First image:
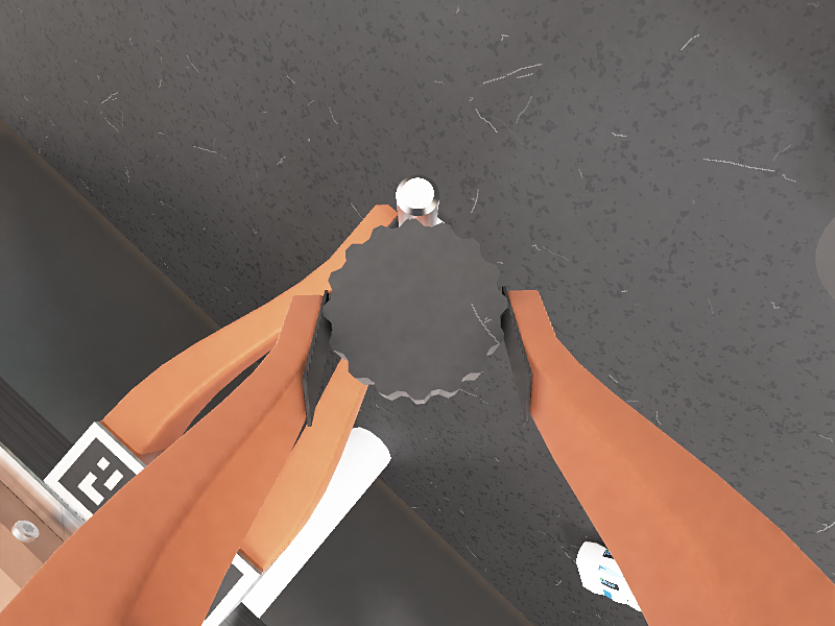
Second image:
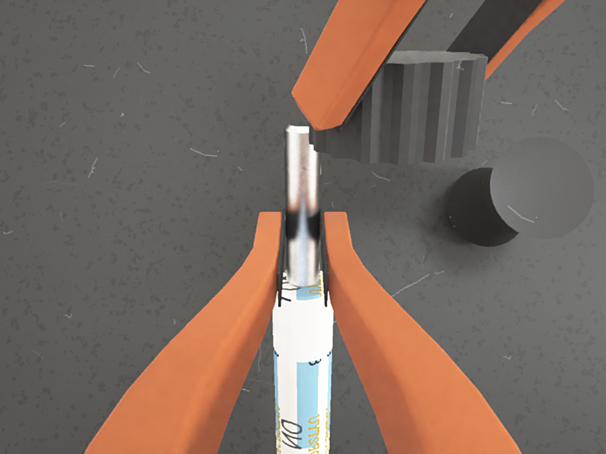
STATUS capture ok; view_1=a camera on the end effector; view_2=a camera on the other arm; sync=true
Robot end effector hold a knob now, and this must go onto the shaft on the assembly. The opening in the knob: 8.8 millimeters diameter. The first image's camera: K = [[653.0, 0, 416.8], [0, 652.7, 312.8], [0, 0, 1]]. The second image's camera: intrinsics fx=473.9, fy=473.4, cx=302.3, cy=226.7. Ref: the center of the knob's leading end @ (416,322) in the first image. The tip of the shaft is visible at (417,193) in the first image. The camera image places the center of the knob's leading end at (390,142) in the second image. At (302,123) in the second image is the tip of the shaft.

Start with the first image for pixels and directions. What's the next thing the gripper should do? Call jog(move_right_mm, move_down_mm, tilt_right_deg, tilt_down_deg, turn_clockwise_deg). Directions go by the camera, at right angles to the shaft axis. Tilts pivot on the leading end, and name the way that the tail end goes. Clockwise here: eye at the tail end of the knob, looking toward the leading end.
jog(0.2, -25.4, 1, 1, 0)
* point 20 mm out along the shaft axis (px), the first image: (417,151)
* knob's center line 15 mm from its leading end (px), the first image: (415,307)
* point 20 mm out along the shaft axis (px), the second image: (302,27)
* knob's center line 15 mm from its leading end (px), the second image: (394,57)
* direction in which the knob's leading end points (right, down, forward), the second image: [0.02, 0.92, 0.40]
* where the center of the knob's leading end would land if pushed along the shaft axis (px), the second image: (390,144)
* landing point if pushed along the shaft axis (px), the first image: (416,322)

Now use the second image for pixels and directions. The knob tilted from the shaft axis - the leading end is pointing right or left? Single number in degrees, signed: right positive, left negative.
+1

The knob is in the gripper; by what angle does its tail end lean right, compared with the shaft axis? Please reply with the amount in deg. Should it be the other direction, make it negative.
-1

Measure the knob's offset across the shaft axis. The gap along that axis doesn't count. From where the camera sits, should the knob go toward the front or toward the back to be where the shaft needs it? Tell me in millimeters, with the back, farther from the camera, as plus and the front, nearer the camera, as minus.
+18.1 mm

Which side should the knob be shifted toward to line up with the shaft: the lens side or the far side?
the far side
